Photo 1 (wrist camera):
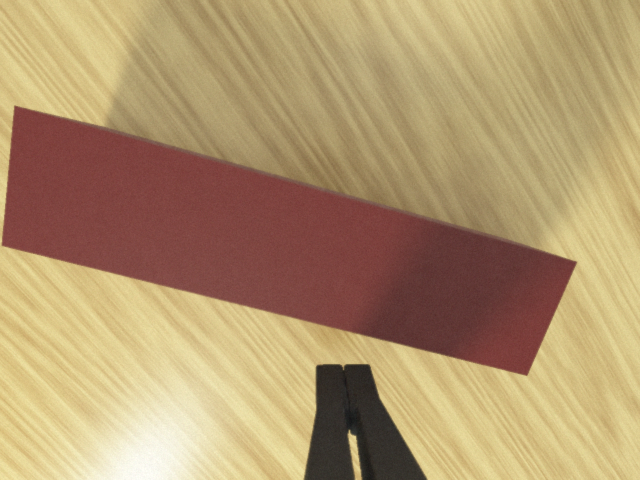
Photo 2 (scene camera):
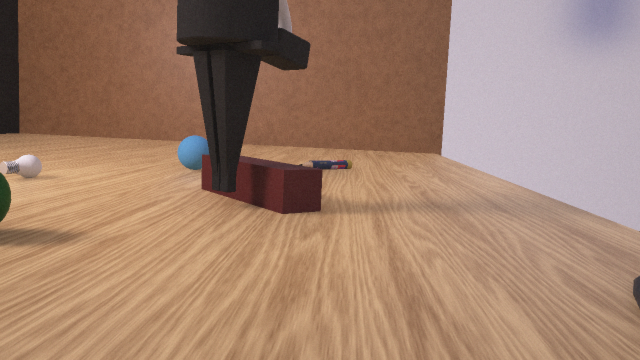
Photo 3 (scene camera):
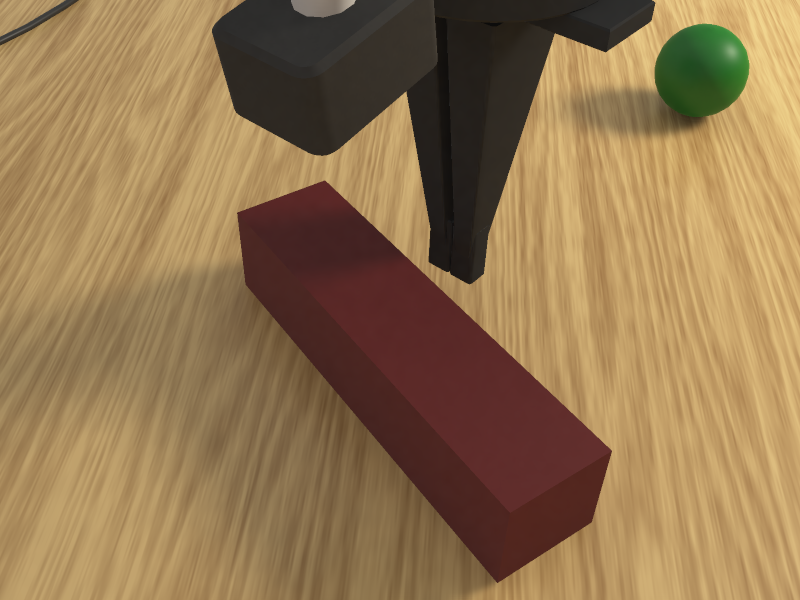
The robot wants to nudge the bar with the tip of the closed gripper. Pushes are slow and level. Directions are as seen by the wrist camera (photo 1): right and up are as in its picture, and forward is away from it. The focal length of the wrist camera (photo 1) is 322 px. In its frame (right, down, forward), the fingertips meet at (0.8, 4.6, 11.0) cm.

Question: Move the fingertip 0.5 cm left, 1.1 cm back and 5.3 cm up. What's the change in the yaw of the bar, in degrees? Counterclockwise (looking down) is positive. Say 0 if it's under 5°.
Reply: 23

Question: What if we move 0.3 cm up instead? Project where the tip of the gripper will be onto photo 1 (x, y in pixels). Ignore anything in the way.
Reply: (342, 366)
